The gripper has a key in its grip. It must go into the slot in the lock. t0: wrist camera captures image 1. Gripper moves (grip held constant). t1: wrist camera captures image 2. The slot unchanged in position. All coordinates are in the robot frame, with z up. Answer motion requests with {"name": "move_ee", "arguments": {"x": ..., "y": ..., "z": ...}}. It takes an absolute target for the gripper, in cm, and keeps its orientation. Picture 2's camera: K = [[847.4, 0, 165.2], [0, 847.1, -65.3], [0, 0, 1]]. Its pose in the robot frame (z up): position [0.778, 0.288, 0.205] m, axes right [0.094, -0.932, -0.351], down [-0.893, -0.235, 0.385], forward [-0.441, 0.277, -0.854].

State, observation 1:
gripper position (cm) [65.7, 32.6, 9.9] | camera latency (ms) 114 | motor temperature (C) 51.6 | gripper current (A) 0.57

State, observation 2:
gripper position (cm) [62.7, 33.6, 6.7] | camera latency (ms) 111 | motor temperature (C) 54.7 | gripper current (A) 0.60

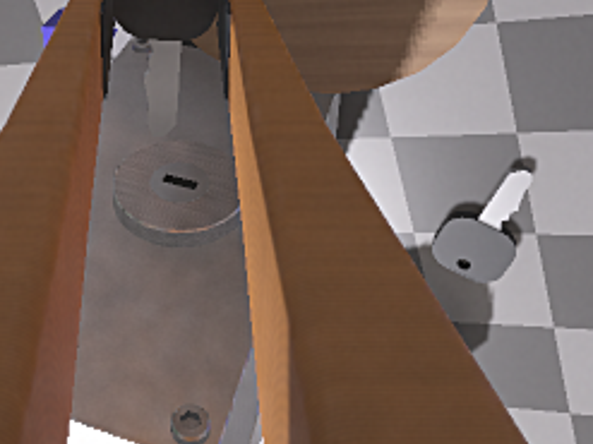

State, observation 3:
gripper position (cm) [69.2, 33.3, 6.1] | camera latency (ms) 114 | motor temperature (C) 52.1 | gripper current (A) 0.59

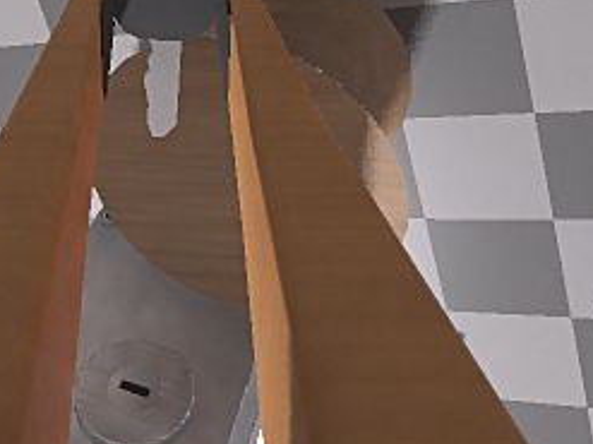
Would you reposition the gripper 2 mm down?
{"name": "move_ee", "arguments": {"x": 69.2, "y": 33.3, "z": 5.9}}
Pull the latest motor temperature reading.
52.1 C
